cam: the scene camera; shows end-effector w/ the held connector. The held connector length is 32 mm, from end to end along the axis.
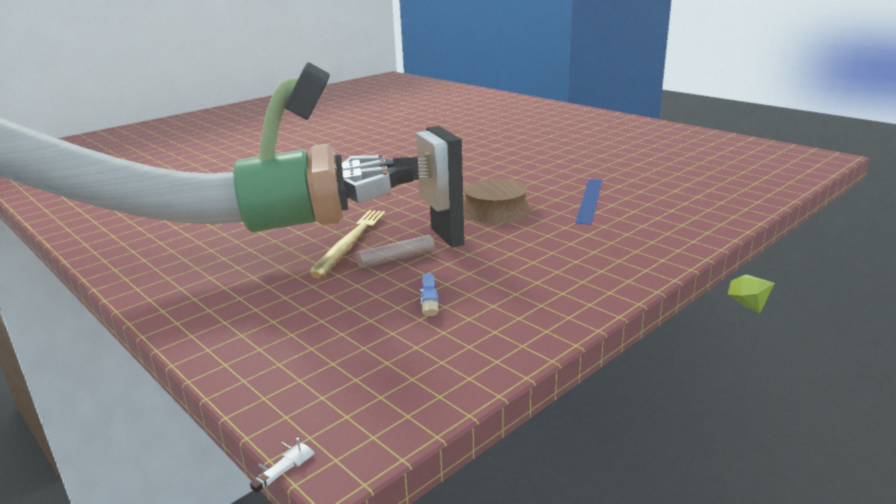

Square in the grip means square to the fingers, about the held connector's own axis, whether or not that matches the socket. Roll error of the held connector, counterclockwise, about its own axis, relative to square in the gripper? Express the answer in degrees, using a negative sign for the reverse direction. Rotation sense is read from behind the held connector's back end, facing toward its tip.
+4
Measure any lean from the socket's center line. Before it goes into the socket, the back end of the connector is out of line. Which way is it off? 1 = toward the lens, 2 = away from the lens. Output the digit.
2
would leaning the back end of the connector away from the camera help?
no
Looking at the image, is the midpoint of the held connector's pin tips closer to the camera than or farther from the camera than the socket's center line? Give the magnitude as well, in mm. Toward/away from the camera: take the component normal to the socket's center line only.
Can't tell exactly from this view: probably between 7.0 mm closer and 6.0 mm farther. A closer look or another angle would help.
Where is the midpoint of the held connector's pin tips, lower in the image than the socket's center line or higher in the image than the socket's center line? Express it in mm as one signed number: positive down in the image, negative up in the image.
+2.1
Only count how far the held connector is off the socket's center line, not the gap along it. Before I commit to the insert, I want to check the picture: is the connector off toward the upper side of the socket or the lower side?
It's off toward the lower side in the picture.
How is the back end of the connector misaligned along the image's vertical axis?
Tilted up
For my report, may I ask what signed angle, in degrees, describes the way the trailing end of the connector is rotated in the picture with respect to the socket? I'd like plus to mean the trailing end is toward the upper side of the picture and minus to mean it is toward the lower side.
+7°
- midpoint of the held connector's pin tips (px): (427, 167)
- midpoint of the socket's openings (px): (426, 165)
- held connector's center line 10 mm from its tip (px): (417, 168)
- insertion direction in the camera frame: [0.92, -0.20, 0.35]
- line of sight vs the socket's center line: 70 degrees
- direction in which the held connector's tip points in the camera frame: [1.00, -0.05, 0.02]
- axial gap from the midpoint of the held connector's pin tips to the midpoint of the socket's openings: 0.5 mm
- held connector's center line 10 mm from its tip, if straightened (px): (417, 169)
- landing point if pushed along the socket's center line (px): (428, 167)
